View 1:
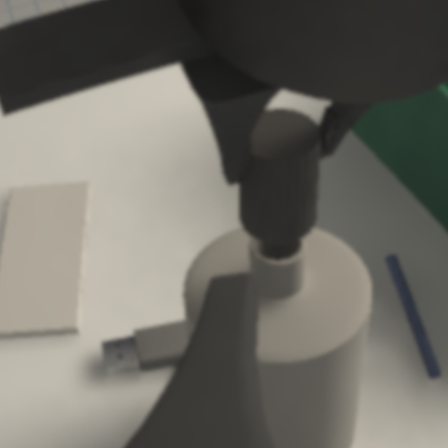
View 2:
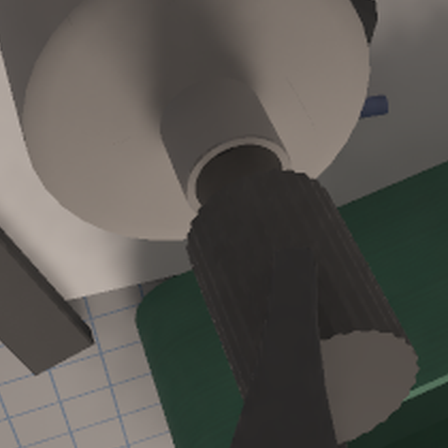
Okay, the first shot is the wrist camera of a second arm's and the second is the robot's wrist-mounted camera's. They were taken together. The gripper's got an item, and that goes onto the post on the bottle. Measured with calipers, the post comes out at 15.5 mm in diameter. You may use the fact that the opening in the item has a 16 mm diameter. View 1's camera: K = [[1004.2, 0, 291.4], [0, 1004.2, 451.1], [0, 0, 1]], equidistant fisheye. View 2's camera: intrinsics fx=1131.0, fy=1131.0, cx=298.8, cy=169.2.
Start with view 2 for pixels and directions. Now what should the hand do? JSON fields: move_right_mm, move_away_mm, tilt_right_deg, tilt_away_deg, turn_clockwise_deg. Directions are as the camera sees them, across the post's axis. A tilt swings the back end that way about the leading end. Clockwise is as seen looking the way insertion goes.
{"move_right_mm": 0.2, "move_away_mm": 0.1, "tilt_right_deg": 0, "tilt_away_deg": 0, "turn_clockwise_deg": 0}
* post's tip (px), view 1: (277, 243)
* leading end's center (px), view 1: (278, 216)
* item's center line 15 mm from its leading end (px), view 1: (278, 174)
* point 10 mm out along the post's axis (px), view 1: (278, 216)
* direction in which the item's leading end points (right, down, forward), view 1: [-0.02, 0.54, 0.84]
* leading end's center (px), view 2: (260, 229)
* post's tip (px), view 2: (239, 180)
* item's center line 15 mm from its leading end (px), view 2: (298, 310)
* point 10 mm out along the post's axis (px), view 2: (261, 228)
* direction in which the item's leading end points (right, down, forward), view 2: [-0.33, -0.62, 0.71]
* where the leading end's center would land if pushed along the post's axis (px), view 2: (237, 180)
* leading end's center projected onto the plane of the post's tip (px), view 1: (277, 244)
